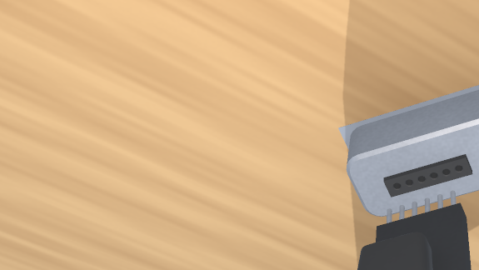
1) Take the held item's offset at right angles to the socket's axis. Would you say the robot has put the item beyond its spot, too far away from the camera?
Yes
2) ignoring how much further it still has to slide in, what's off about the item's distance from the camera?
it's too far
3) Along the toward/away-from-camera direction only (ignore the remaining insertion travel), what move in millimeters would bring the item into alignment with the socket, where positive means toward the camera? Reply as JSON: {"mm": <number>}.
{"mm": 1.3}
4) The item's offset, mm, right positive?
-1.4 mm
